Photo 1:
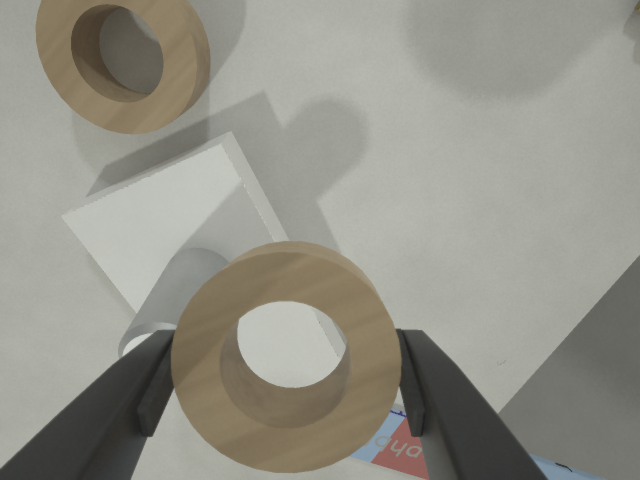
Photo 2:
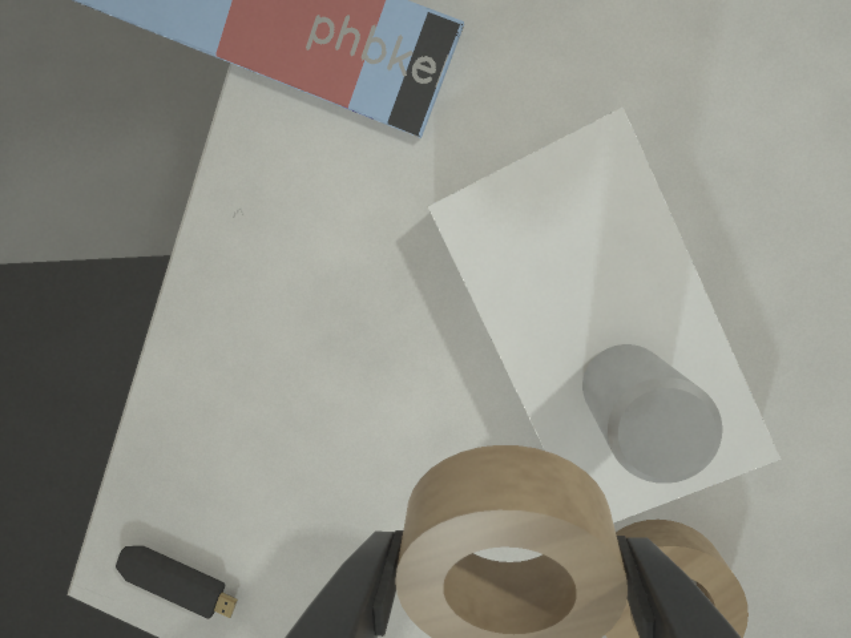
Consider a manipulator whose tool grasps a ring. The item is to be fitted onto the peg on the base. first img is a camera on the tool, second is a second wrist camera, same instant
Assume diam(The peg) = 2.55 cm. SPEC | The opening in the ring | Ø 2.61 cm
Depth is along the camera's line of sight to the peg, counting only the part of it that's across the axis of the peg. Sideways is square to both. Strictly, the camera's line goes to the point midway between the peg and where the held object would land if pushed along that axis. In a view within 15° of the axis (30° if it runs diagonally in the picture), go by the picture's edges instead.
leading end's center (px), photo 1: (292, 335)
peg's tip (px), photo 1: (162, 364)
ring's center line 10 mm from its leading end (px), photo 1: (289, 351)
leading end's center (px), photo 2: (506, 522)
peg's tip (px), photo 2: (666, 433)
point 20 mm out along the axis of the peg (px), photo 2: (695, 468)
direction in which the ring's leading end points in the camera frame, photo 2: [0.10, -0.47, 0.88]
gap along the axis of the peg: 9.2 mm
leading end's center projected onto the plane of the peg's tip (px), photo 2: (506, 503)
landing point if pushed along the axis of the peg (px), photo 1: (294, 312)

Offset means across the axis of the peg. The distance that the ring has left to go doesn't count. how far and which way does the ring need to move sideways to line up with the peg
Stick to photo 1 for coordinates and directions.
29.4 mm left

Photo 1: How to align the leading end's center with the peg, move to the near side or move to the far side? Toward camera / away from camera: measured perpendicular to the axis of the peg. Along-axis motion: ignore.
far side

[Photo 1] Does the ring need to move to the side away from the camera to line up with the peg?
Yes

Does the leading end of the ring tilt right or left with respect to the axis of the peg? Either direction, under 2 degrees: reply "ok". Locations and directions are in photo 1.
right

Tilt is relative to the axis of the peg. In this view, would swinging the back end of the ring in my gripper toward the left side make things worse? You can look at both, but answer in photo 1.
Yes

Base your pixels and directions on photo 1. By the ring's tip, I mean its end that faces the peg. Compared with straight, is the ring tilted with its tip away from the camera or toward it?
It's tilted with its tip away from the camera.

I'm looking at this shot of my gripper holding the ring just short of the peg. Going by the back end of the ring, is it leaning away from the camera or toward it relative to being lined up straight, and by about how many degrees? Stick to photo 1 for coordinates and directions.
Toward the camera, 19°
